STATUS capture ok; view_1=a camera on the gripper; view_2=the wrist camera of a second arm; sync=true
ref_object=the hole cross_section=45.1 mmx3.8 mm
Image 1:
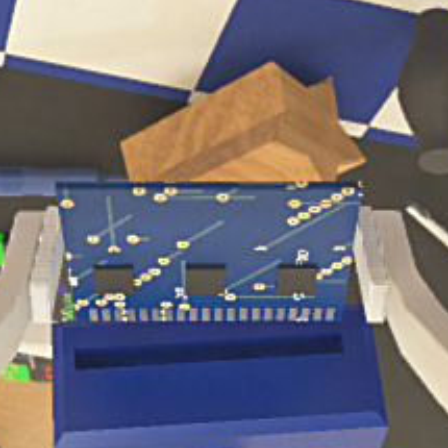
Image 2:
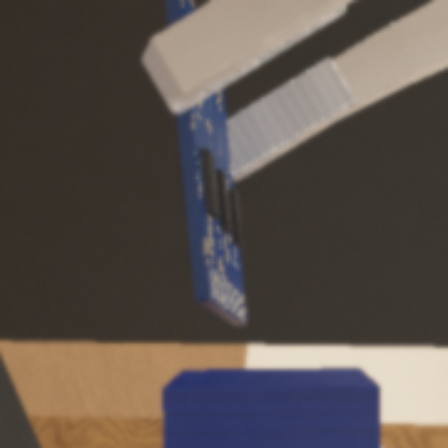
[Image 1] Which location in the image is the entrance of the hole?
(209, 350)
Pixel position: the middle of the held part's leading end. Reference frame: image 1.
(209, 317)
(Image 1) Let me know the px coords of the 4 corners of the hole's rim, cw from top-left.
(74, 349), (341, 332), (344, 352), (74, 370)
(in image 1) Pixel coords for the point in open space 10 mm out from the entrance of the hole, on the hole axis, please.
(211, 324)
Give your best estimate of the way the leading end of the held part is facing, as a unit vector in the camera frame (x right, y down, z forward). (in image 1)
[-0.02, 0.58, 0.81]
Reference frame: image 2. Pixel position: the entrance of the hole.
(244, 380)
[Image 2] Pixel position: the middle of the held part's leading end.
(224, 314)
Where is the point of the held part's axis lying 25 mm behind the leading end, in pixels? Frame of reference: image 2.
(203, 108)
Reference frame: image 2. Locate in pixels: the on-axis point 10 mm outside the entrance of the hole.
(243, 297)
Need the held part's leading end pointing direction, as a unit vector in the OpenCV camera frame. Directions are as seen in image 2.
[0.10, 0.99, 0.04]
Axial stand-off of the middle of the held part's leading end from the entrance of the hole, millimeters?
8.0 mm
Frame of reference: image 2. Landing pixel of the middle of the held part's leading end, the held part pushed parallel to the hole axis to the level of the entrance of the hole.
(225, 380)
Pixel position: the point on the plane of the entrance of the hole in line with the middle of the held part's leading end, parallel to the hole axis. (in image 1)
(208, 338)
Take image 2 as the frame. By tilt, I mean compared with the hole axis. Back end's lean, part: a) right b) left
b
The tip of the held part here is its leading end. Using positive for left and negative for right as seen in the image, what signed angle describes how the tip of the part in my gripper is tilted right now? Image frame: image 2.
-5°
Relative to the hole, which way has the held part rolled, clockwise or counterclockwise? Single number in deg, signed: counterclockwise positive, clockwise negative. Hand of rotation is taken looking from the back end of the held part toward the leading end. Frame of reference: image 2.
-4
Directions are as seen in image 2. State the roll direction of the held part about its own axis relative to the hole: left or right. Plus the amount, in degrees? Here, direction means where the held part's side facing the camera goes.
left, 4°
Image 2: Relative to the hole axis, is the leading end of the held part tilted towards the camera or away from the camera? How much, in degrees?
away, 1°
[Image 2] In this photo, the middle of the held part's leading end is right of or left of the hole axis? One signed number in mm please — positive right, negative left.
-2.3
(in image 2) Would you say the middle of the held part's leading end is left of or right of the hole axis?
left
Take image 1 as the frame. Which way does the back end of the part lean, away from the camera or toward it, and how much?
Away from the camera, 5 degrees.
